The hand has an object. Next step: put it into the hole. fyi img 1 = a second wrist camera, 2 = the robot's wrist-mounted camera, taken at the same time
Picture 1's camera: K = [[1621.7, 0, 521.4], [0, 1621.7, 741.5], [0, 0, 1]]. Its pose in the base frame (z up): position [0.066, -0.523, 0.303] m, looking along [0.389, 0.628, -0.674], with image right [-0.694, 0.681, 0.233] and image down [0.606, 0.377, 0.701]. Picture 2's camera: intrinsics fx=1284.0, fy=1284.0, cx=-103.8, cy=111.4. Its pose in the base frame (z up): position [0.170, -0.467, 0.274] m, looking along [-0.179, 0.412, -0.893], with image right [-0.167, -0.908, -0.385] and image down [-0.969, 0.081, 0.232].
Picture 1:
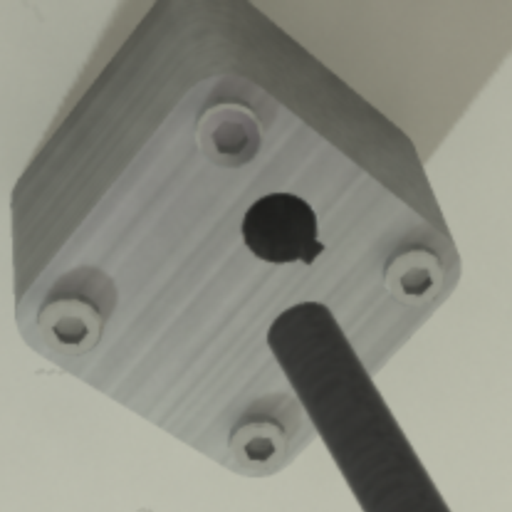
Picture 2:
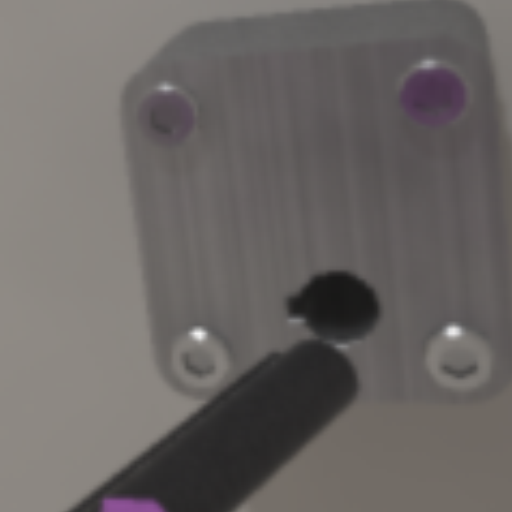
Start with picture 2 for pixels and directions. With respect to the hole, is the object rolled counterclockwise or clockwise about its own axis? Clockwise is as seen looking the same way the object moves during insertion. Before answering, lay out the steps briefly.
Across its tip, its midline runs from (279, 361) to (364, 390)
Matched to the hole, that would run from (279, 368) to (364, 382)
So it's rolled about 11° clockwise
Final answer: clockwise
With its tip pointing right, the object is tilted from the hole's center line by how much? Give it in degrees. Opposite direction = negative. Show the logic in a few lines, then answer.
Tip at (320, 375)
20 mm back along its center line: (209, 470)
If it were straight, that would be at (297, 482)
The difference has a component of 89.9 px left
At about 13.29 px/mm, that's 89.9 / 13.29 = 6.8 mm
Its back end leans asin(6.8 / 20) = 20° that way, so its tip points right
Final answer: 20
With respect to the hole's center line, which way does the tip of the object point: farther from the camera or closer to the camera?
closer
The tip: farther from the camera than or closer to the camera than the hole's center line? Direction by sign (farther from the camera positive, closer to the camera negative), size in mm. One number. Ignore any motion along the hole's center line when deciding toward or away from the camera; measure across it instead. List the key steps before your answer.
Picture 2: tip at (320, 375), hole at (338, 308)
Picture 1: tip at (300, 329), hole at (280, 229)
Let g be the gap along the axis, d the offset away from picture 2's camera, and s the offset to the right in picture 2
s ≈ -0.3 mm
In picture 2 it looks 6.4 mm out along the axis: 0.38 g + 0.93 d = 6.4
In picture 1 it looks 9.7 mm out along the axis: 0.48 g - 0.3 d - 0.82 s = 9.7
Solving: g = 19.1 mm, d = -0.9 mm
Final answer: -0.9
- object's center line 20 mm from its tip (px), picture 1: (384, 474)
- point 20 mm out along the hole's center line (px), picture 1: (307, 327)
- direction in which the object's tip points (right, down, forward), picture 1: [-0.46, -0.79, 0.41]
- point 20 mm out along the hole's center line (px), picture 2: (321, 388)
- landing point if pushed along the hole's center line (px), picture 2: (337, 299)
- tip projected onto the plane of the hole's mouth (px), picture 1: (275, 235)
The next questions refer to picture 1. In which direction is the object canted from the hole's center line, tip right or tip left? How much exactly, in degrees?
left, 12 degrees
